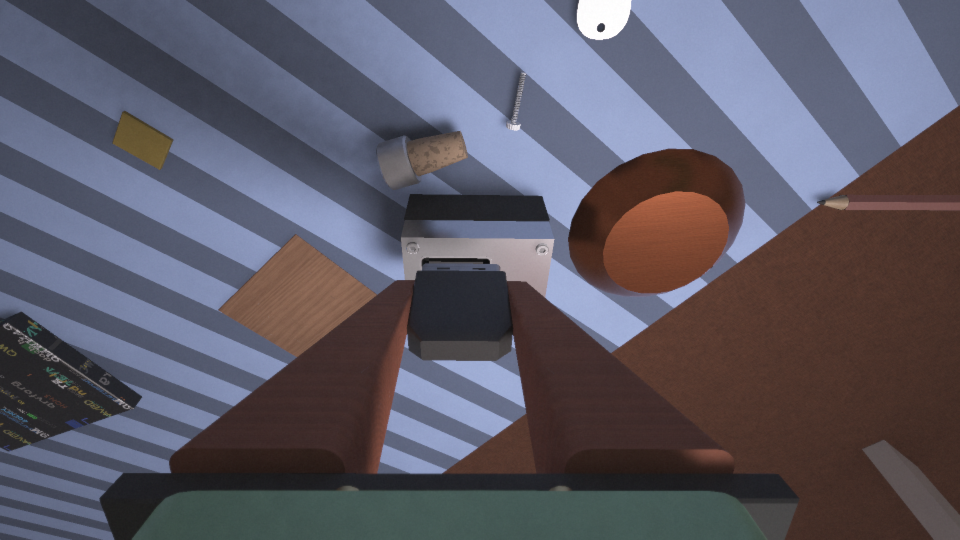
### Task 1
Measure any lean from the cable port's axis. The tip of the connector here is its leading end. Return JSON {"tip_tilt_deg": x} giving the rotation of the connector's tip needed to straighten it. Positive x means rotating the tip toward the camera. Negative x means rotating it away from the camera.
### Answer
{"tip_tilt_deg": 3}
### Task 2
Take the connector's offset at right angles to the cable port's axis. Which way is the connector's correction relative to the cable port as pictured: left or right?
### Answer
Left
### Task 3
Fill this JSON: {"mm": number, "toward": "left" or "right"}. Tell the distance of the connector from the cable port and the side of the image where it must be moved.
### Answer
{"mm": 2.7, "toward": "left"}
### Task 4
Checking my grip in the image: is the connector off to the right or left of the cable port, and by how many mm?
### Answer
Right, 2.7 mm
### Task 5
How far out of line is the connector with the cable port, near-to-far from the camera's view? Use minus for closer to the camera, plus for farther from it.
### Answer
-14.8 mm
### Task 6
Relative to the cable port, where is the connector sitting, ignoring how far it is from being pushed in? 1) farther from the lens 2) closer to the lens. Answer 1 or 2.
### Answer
2
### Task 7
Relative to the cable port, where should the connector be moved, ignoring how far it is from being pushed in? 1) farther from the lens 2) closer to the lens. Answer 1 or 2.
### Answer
1
